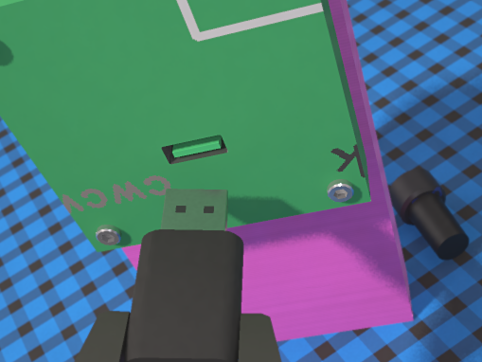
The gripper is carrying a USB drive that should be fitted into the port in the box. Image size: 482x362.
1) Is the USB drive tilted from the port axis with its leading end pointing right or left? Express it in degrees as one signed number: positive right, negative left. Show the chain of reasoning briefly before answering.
Leading end at (197, 196)
30 mm back along its center line: (185, 320)
If it were straight, that would be at (186, 323)
The difference has a component of 1.6 px left
At about 5.89 px/mm, that's 1.6 / 5.89 = 0.3 mm
Its back end leans asin(0.3 / 30) = 1° that way, so its leading end points right
Final answer: 1
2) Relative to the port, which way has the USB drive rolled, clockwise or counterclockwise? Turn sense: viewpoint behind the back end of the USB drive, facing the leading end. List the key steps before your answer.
Across its leading end, its midline runs from (166, 196) to (228, 197)
Matched to the port, that would run from (168, 202) to (226, 190)
So it's rolled about 16° clockwise
Final answer: clockwise
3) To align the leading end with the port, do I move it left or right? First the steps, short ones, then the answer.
Leading end at (197, 196), port at (194, 149)
Gap along the axis ≈ 6.9 mm
Pushed straight in, it lands at (199, 171)
Its miss has a component of 6.9 px right
Scale that way ≈ 5.08 px/mm
Offset = 6.9 / 5.08 = 1.4 mm
Final answer: left
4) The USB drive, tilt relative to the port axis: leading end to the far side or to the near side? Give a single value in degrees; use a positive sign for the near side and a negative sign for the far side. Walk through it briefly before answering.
Leading end at (197, 196)
30 mm back along its center line: (185, 320)
If it were straight, that would be at (186, 323)
The difference has a component of 2.2 px to the near side
At about 3.32 px/mm, that's 2.2 / 3.32 = 0.7 mm
Its back end leans asin(0.7 / 30) = 1° that way, so its leading end points to the far side
Final answer: -1
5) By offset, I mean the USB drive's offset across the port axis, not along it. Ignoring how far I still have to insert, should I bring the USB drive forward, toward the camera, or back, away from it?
I should bring it forward.
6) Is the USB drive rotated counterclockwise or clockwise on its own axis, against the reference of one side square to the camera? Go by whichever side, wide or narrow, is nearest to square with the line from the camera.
counterclockwise
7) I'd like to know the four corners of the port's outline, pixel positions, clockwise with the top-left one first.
(160, 147), (220, 134), (228, 152), (169, 164)
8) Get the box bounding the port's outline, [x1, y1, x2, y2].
[160, 134, 228, 164]
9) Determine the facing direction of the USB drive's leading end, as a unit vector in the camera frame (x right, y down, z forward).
[0.00, -0.77, 0.64]
